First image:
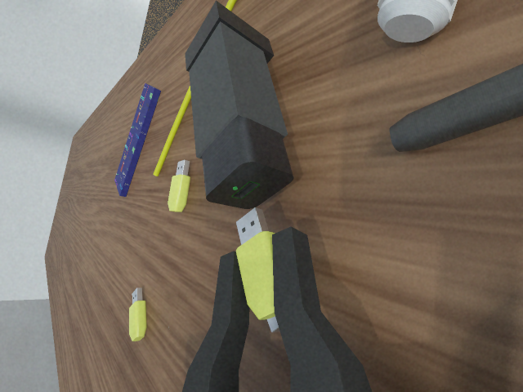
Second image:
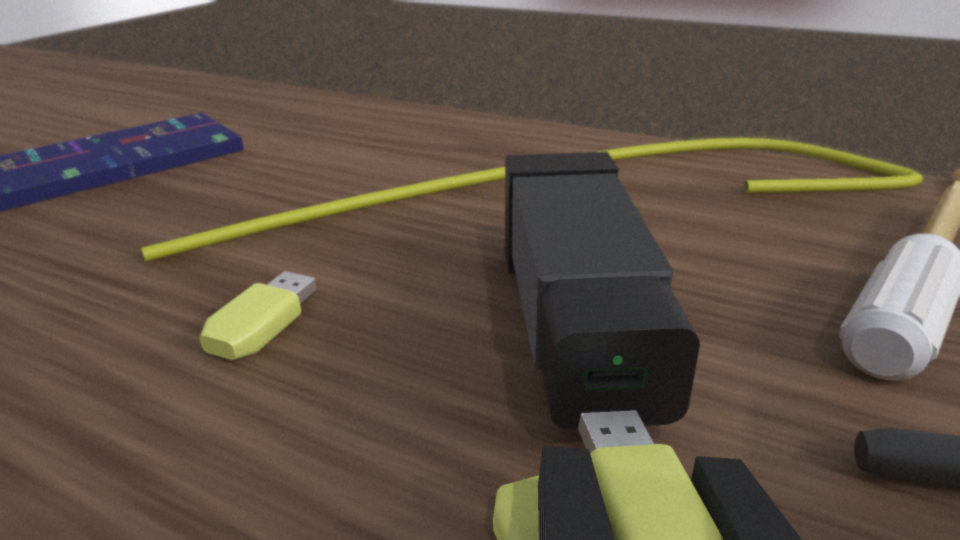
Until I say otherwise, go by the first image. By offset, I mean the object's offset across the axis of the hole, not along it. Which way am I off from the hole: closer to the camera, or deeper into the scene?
Deeper into the scene.

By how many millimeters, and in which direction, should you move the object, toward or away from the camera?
5 mm toward the camera

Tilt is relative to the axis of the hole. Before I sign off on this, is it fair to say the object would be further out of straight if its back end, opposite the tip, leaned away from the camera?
No

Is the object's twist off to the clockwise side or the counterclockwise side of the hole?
clockwise

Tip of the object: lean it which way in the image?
Right
